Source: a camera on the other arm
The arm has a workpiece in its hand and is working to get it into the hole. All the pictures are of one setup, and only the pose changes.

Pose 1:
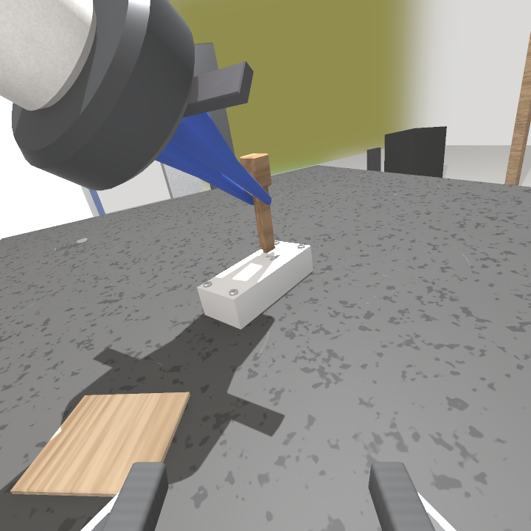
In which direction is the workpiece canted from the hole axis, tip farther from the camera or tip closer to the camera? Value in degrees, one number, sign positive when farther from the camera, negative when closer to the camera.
2

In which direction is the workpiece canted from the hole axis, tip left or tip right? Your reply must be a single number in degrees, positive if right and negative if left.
-2
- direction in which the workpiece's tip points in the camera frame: [0.12, 0.88, 0.46]

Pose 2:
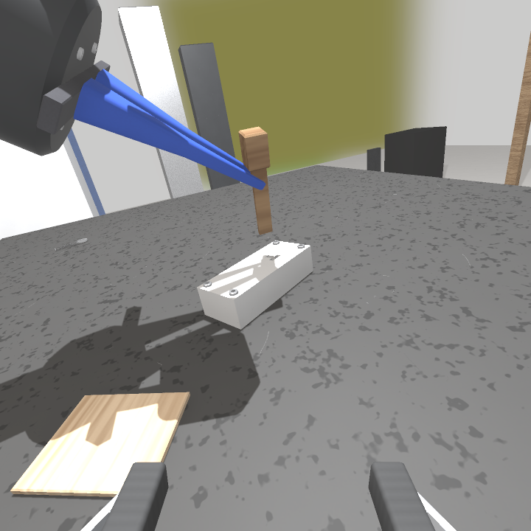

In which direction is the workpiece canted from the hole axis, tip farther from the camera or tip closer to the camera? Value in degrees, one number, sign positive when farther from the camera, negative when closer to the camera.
15

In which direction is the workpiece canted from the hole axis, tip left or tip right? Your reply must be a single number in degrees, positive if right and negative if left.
-3
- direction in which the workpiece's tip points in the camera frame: [0.09, 0.76, 0.65]

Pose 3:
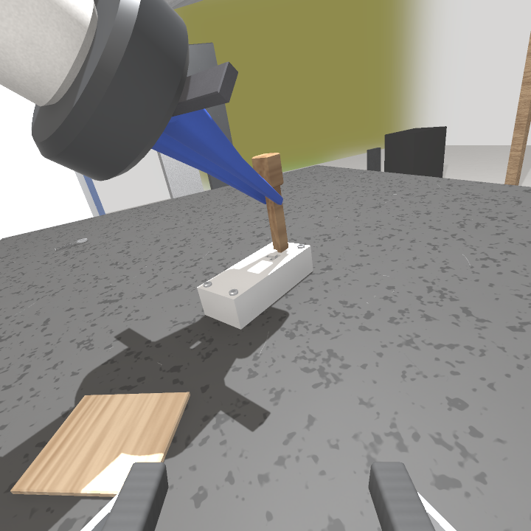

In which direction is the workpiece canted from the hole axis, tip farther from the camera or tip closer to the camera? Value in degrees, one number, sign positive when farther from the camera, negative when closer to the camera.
0

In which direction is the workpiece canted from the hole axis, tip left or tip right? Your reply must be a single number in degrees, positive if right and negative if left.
0
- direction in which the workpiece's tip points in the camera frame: [0.16, 0.89, 0.43]

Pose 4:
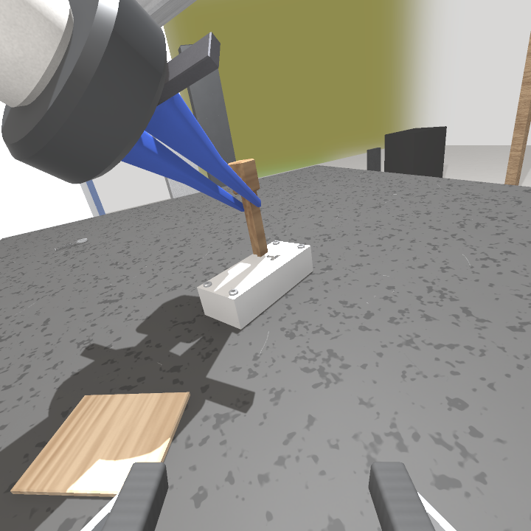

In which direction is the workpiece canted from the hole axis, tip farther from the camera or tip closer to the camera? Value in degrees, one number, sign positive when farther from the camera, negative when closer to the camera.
-2

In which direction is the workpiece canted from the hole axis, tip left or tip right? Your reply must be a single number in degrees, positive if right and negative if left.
1
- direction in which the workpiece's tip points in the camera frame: [0.17, 0.90, 0.39]

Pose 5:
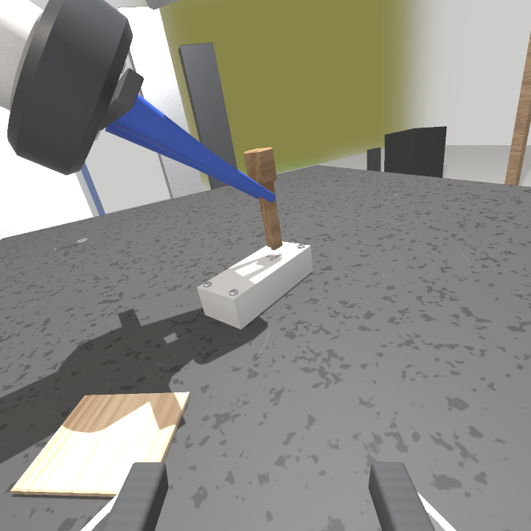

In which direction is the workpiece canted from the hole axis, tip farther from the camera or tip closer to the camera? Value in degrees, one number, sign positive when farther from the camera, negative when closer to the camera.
0

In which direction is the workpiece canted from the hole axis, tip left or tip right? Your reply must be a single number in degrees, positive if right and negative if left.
0
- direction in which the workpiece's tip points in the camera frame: [0.16, 0.89, 0.43]
